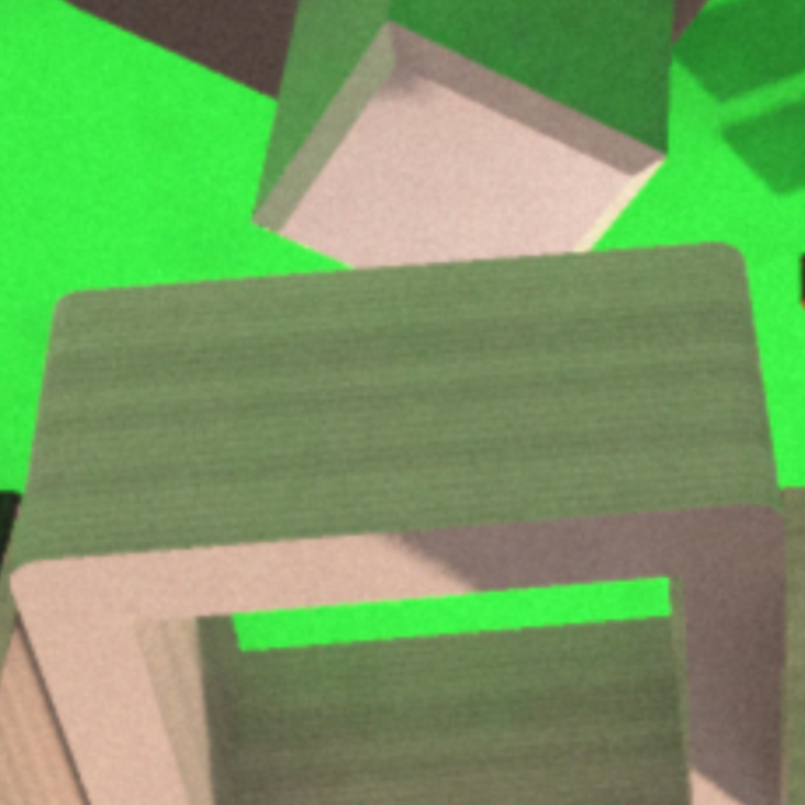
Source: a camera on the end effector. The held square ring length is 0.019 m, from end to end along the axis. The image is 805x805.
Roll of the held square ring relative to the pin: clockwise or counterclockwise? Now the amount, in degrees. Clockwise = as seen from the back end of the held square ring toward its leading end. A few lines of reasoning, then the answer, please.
Across its leading end, its midline runs from [117, 517] to [747, 466]
Matched to the pin, that would run from [136, 391] to [699, 580]
So it's rolled about 34° counterclockwise
Answer: 34° counterclockwise
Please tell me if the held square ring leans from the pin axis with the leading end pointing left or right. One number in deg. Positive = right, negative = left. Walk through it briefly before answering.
Leading end at [434, 491]
10 mm back along its center line: [435, 627]
If it were straight, that would be at [416, 629]
The difference has a component of 18.2 px right
At about 18.18 px/mm, that's 18.2 / 18.18 = 1.0 mm
Its back end leans asin(1.0 / 10) = 6° that way, so its leading end points left
Answer: -6
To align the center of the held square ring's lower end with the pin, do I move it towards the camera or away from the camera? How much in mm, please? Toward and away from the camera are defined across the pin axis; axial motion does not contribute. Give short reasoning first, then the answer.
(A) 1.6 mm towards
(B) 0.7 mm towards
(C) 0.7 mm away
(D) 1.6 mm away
Leading end at [434, 491], pin at [453, 206]
Gap along the axis ≈ 23.6 mm
Pushed straight on, it lands at [469, 215]
Its miss has a component of 7.6 px away from the camera
Scale that way ≈ 11.18 px/mm
Offset = 7.6 / 11.18 = 0.7 mm
Answer: B
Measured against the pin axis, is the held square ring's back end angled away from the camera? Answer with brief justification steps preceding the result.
Leading end at [434, 491]
10 mm back along its center line: [435, 627]
If it were straight, that would be at [416, 629]
The difference has a component of 3.5 px towards the camera
At about 10.9 px/mm, that's 3.5 / 10.9 = 0.3 mm
Its back end leans asin(0.3 / 10) = 2° that way, so its leading end points away from the camera
Answer: no
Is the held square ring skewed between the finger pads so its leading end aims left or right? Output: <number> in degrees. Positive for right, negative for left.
-5
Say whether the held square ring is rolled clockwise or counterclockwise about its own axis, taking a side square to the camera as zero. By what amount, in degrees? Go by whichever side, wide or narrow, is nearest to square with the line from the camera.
6° counterclockwise
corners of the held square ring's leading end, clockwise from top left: [46, 288], [745, 235], [750, 656], [175, 705]
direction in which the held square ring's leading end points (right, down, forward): [-0.08, -0.70, 0.71]
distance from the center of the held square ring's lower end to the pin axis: 1.3 mm
